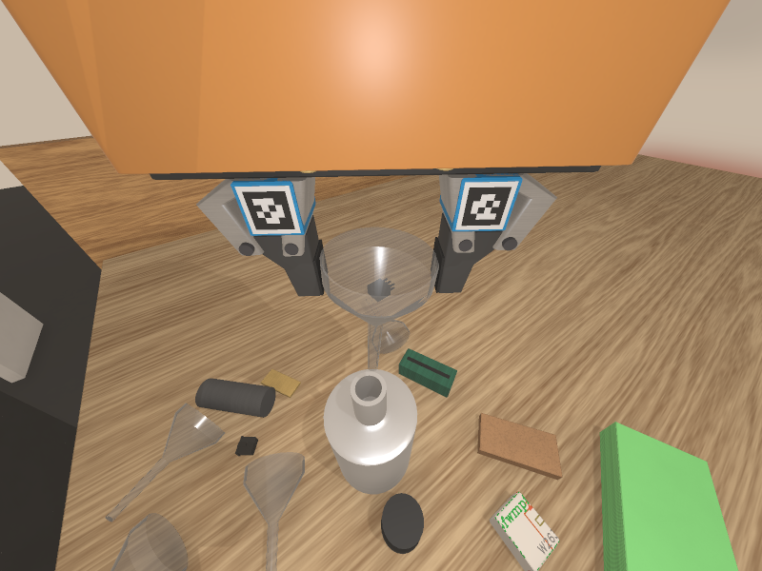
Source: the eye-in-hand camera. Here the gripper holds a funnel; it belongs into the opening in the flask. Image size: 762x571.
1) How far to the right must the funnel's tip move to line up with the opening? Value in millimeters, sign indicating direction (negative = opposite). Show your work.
Tip at (372,366), opening at (368,387)
Gap along the axis ≈ 19.8 mm
Pushed straight in, it lands at (373,383)
Its miss has a component of 5.7 px to the right
Scale that way ≈ 1.56 px/mm
Offset = 5.7 / 1.56 = 3.7 mm
Answer: -3.7

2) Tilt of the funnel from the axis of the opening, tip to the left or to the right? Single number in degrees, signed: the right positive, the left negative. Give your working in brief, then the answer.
Tip at (372,366)
50 mm back along its center line: (376,309)
If it were straight, that would be at (369,309)
The difference has a component of 7.4 px to the right
At about 2.14 px/mm, that's 7.4 / 2.14 = 3.5 mm
Its top leans asin(3.5 / 50) = 4° that way, so its tip points to the left
Answer: -4

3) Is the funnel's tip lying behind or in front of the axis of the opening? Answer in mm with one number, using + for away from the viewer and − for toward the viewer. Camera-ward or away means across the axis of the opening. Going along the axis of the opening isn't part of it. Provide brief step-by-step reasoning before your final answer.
Tip at (372,366), opening at (368,387)
Gap along the axis ≈ 19.8 mm
Pushed straight in, it lands at (373,383)
Its miss has a component of 4.2 px away from the viewer
Scale that way ≈ 1.47 px/mm
Offset = 4.2 / 1.47 = 2.9 mm
Answer: 2.9
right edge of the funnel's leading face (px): (377,366)
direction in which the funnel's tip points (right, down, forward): [-0.06, 0.74, 0.67]
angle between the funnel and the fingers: 4°
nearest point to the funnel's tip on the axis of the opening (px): (366,371)
